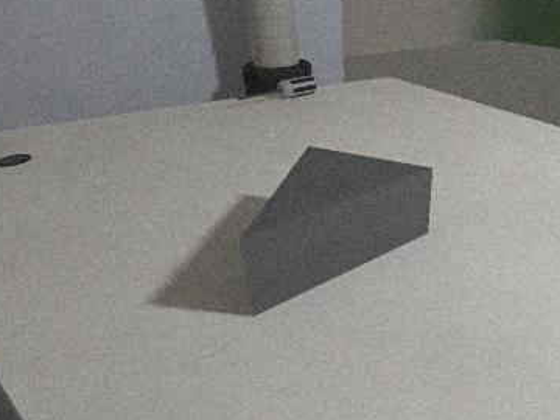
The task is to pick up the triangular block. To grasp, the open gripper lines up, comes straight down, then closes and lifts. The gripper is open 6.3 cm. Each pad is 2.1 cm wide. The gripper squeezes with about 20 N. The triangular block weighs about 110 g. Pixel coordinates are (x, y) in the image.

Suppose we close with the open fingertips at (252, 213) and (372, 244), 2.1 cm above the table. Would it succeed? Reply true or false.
true
